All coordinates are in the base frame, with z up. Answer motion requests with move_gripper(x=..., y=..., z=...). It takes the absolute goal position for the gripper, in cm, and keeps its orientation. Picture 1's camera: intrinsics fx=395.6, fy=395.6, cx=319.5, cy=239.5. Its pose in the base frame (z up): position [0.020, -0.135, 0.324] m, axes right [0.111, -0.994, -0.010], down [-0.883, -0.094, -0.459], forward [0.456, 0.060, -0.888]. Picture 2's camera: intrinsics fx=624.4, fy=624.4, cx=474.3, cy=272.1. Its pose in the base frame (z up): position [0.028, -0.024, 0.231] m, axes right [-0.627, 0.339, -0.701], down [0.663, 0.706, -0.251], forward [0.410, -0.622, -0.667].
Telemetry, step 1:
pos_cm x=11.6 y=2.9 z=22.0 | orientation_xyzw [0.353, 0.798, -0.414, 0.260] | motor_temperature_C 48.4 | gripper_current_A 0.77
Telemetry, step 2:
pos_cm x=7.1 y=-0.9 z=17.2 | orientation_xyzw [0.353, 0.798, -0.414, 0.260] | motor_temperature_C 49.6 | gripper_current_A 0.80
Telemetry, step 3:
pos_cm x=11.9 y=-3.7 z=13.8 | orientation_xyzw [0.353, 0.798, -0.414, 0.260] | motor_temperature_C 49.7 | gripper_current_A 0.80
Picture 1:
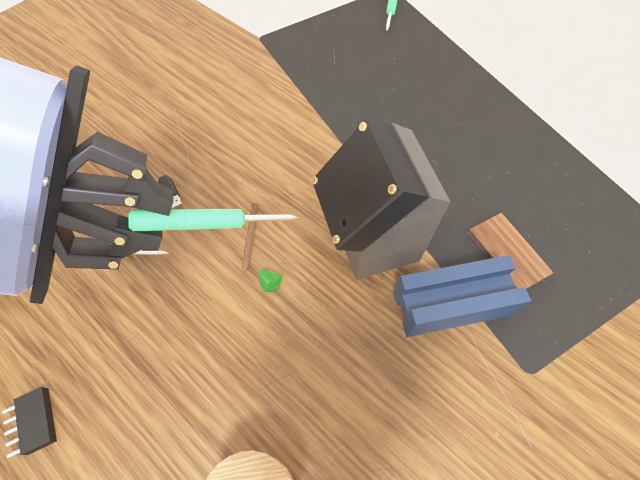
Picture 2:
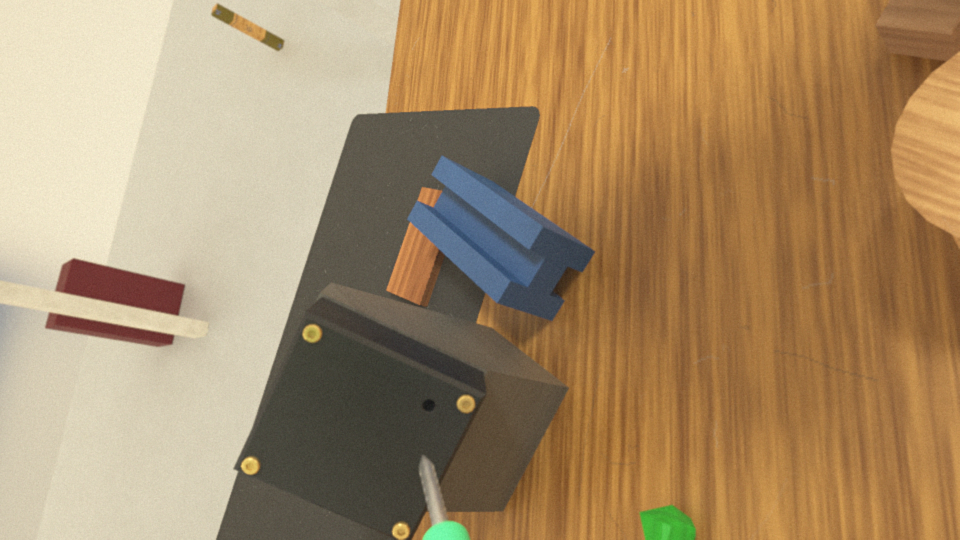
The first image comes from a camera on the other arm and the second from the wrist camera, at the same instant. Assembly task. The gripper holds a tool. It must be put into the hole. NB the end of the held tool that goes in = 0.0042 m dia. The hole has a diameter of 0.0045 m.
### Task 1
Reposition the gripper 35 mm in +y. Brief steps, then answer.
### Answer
Now at x=11.9 y=-3.7 z=13.8
Move by x=0.0 y=3.5 z=0.0
x: 11.9 + 0.0 = 11.9
y: -3.7 + 3.5 = -0.2
z: 13.8 + 0.0 = 13.8
Answer: move_gripper(x=11.9, y=-0.2, z=13.8)

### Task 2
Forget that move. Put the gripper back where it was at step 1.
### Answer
move_gripper(x=11.6, y=2.9, z=22.0)

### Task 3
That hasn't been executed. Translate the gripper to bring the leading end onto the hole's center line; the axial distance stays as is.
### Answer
move_gripper(x=11.9, y=-3.7, z=13.8)
